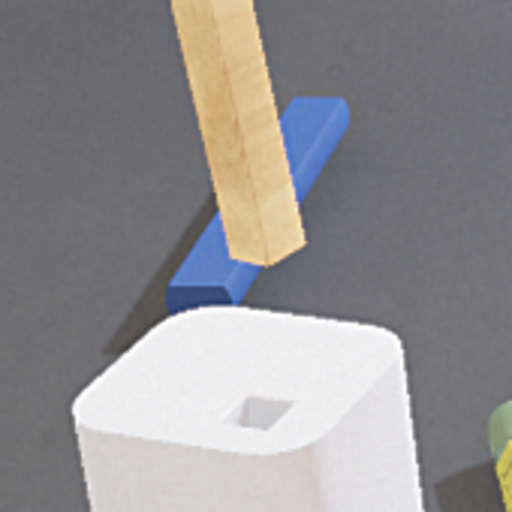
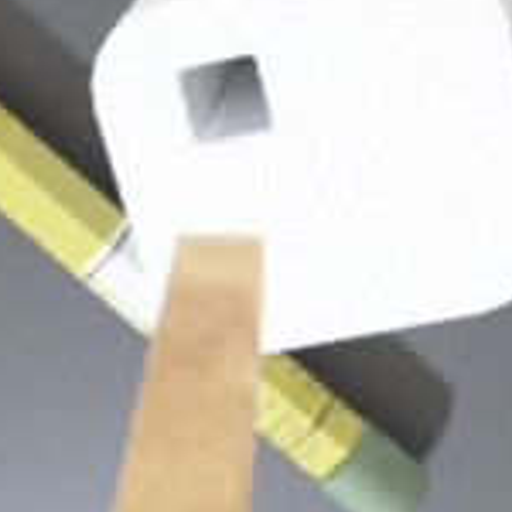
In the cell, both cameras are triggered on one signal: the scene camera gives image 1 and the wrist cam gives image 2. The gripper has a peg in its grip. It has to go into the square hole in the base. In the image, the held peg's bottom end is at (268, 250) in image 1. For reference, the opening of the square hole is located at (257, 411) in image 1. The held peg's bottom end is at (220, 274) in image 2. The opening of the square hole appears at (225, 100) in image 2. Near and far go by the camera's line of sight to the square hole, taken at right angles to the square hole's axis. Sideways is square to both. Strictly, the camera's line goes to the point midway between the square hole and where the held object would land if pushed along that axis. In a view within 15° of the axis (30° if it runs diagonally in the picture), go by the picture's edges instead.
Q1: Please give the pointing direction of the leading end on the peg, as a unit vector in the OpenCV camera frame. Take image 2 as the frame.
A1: [0.02, -0.36, 0.93]

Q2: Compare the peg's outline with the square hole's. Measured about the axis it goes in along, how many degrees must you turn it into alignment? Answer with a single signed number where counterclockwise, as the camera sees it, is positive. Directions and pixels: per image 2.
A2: +14.8 degrees

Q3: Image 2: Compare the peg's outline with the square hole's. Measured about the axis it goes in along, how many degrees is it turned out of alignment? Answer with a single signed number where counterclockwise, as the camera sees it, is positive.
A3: -14.8 degrees

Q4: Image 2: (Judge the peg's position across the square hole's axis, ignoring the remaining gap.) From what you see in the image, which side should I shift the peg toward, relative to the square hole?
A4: The left

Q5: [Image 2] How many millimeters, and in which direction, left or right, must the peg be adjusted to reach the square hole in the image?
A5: 5 mm, left

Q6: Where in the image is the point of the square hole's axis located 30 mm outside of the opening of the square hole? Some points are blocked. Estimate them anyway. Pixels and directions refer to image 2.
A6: (172, 221)

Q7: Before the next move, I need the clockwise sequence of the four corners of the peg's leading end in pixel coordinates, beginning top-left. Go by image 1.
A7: (229, 257), (268, 234), (307, 242), (268, 266)

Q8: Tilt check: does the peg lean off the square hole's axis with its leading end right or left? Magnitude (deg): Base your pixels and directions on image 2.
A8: 3.9° left

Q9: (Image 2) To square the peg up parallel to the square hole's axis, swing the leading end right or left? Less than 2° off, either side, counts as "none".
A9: right

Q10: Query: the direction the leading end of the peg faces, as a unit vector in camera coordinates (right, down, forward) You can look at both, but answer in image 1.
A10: [0.13, 0.91, 0.39]

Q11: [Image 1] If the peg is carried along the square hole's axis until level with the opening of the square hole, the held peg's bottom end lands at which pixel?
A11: (287, 380)

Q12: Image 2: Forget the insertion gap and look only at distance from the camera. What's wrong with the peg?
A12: Too far from the camera.

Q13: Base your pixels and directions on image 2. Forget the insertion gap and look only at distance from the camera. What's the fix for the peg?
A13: Move it toward the camera.

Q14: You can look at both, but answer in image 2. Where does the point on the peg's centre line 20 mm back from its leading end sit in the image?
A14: (204, 381)

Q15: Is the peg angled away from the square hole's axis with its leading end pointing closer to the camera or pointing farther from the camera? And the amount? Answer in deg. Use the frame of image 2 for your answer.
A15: 2.6° farther

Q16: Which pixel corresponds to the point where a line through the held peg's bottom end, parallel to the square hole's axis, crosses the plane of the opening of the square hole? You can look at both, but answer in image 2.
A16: (250, 185)

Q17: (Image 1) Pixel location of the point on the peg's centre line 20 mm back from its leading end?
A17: (238, 119)

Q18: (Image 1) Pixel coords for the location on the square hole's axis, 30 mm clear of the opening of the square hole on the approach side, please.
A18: (227, 219)

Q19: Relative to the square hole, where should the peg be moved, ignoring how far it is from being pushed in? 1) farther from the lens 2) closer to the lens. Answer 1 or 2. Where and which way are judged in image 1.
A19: 2

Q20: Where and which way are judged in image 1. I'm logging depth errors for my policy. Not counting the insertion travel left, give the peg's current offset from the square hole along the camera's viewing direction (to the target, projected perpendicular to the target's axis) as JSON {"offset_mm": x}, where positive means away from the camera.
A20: {"offset_mm": 7}
